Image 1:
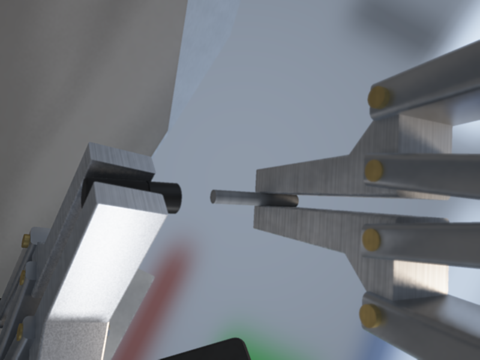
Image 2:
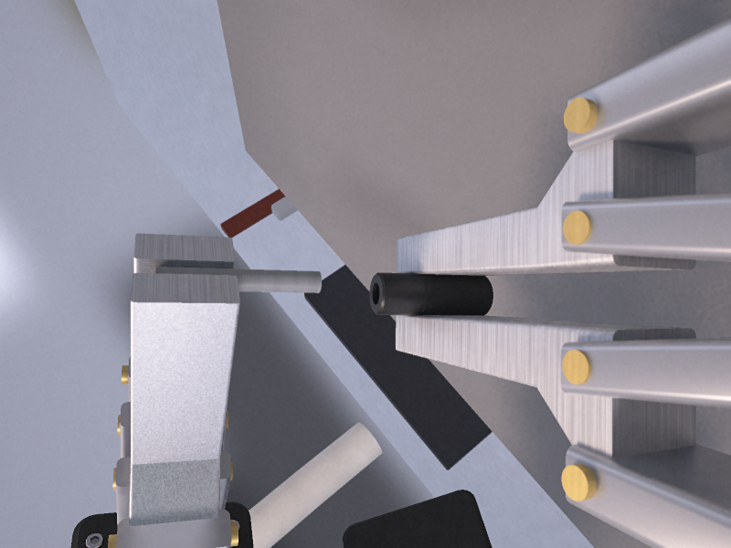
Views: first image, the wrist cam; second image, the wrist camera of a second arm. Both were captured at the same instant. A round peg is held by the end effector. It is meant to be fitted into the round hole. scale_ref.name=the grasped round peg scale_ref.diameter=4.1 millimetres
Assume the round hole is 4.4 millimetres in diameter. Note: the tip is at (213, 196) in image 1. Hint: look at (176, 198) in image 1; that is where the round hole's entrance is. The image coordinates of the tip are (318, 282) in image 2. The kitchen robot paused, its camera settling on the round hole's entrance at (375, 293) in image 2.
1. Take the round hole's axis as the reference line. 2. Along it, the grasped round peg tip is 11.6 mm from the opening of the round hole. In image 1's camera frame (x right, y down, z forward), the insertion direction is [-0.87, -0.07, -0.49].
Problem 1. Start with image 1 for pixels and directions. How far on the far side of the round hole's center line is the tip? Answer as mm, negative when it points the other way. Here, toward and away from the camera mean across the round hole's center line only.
1.8
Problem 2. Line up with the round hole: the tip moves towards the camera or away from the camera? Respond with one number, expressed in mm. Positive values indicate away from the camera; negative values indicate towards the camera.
-1.8
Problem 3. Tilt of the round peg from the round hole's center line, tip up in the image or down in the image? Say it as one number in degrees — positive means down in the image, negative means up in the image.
0
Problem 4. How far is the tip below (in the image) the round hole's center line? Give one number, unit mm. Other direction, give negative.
-1.0
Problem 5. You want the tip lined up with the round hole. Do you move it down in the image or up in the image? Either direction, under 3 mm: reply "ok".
ok
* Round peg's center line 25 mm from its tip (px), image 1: (283, 200)
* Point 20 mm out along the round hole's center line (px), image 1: (241, 201)
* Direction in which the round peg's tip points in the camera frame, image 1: [-0.87, -0.07, -0.49]
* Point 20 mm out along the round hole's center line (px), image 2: (274, 292)
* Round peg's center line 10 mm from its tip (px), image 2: (266, 280)
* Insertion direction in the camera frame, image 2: [0.95, 0.03, 0.33]
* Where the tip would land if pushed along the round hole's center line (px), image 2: (376, 283)
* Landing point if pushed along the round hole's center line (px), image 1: (174, 194)
